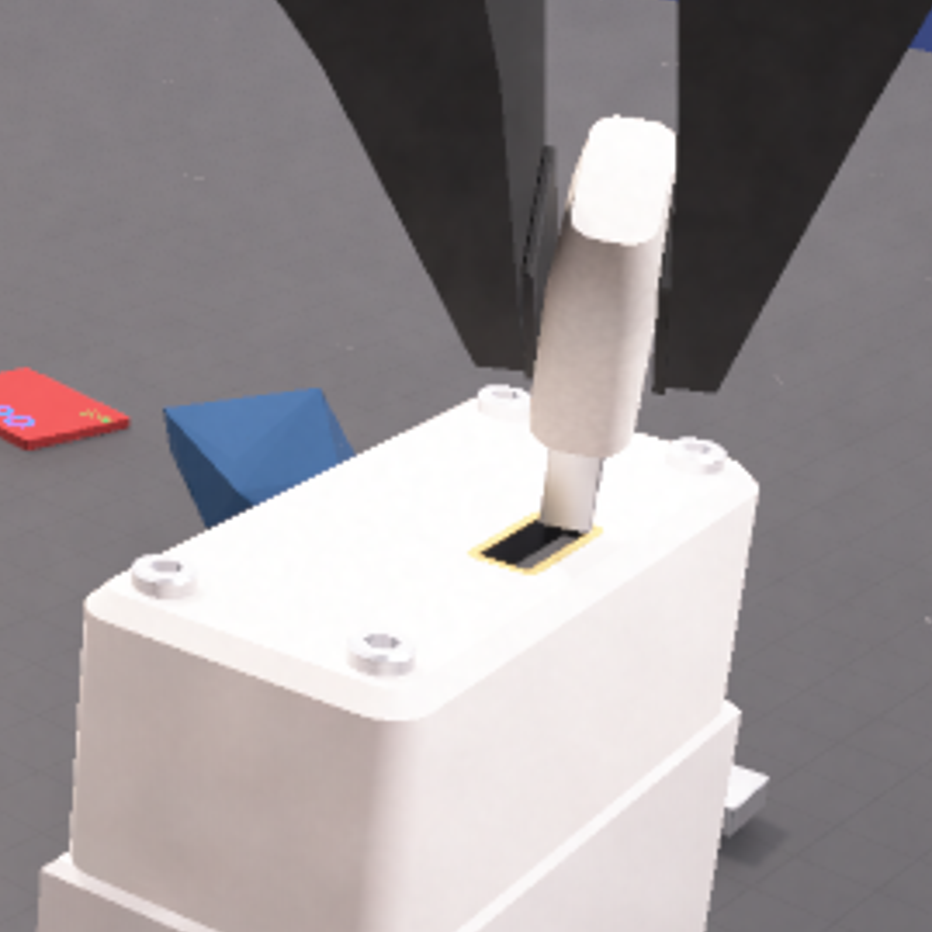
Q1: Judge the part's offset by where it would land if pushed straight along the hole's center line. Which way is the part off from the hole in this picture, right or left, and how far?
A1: Right, 2 mm
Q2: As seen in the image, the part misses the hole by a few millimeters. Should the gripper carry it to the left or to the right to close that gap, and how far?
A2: To the left, 2 mm
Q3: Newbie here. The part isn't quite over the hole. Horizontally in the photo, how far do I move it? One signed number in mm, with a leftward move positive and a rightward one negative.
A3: +2 mm
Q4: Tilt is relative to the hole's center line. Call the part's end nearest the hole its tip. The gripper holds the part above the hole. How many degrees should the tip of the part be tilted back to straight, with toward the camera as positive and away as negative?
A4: +27°
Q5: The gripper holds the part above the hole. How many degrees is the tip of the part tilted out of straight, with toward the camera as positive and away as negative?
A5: -27°
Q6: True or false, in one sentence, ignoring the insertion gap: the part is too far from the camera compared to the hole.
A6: True, it is too far from the camera.
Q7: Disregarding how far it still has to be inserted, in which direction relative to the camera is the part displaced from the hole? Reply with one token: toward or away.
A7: away
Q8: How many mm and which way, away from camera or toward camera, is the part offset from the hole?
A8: 3 mm away from the camera.
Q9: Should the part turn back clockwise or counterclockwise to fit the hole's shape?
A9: clockwise
